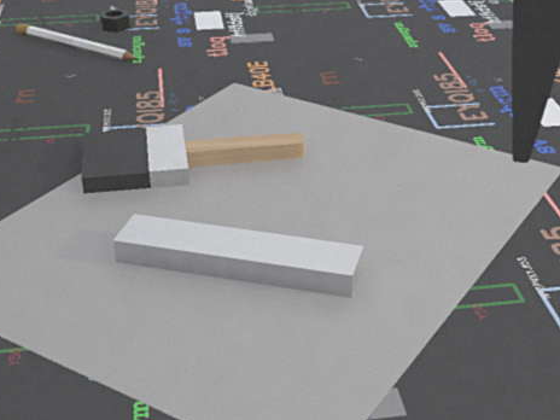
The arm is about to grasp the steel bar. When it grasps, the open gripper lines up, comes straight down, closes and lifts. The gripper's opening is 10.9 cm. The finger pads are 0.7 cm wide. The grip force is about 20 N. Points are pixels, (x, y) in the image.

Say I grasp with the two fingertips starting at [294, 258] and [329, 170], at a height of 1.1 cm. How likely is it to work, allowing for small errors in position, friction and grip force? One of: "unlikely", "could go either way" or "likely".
unlikely
